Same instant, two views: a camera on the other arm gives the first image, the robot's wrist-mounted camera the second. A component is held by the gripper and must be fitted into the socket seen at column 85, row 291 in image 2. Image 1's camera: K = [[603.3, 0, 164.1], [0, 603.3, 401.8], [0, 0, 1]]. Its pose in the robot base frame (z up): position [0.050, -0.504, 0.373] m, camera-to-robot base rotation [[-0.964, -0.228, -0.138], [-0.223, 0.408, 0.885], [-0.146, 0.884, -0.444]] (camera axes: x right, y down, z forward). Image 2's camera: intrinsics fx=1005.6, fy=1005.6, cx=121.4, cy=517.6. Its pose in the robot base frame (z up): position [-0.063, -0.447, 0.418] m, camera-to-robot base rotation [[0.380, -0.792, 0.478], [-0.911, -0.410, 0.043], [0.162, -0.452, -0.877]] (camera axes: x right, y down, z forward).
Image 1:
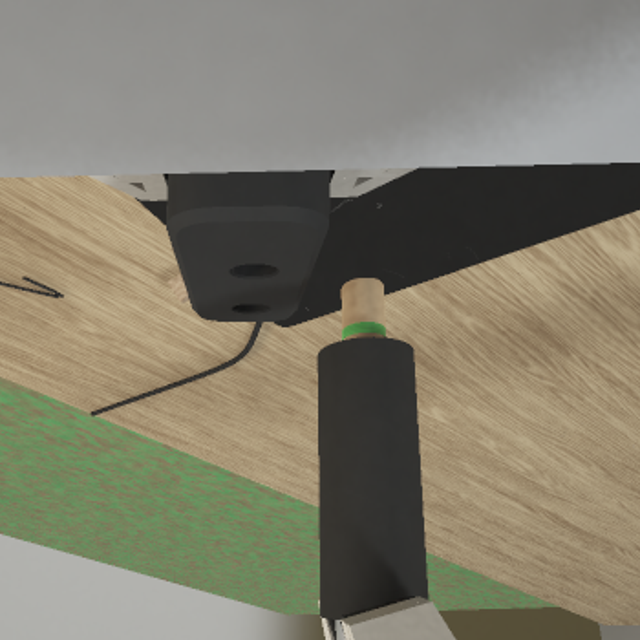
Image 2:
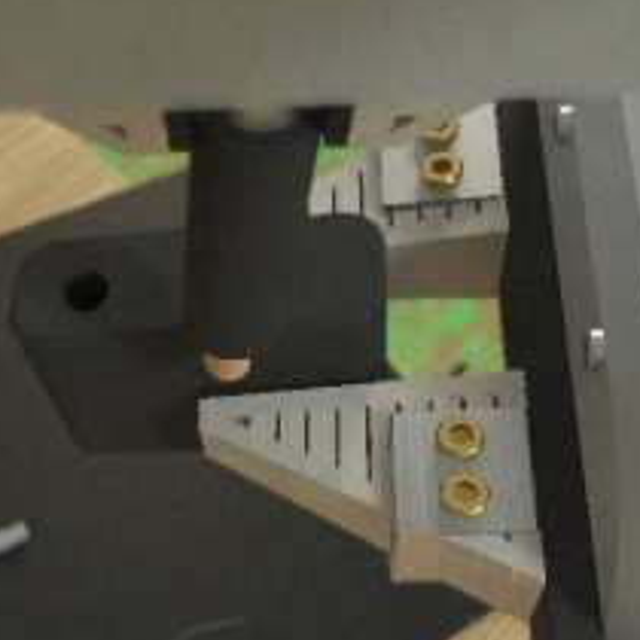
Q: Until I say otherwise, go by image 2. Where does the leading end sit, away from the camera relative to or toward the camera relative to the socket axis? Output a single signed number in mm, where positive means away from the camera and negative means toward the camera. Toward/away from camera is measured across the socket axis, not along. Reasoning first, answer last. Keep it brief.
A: Image 2: leading end at (227, 363), socket at (85, 291)
Image 1: leading end at (362, 286), socket at (251, 308)
Let g be the gap along the axis, d the offset away from image 2's camera, and s the offset to the right in image 2
s ≈ 14.3 mm
In image 2 it looks -14.9 mm out along the axis: 0.65 g + 0.76 d - 0.06 s = -14.9
In image 1 it looks -3.0 mm out along the axis: 0.97 g + 0.08 d - 0.23 s = -3.0
Solving: g = 2.0 mm, d = -20.2 mm
Answer: -20.2

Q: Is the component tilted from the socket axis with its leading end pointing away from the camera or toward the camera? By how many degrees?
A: Away, 4 degrees

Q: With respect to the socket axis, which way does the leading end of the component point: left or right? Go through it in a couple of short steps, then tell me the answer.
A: Leading end at (227, 363)
30 mm back along its center line: (248, 193)
If it were straight, that would be at (185, 196)
The difference has a component of 59.2 px right
At about 10.36 px/mm, that's 59.2 / 10.36 = 5.7 mm
Its back end leans asin(5.7 / 30) = 11° that way, so its leading end points left
Answer: Left
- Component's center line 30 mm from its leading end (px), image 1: (370, 513)
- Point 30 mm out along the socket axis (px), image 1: (247, 487)
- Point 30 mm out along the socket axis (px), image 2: (15, 125)
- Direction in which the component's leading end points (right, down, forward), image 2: [0.03, 0.41, 0.91]
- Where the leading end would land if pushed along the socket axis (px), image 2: (229, 371)
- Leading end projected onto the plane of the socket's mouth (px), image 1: (362, 273)
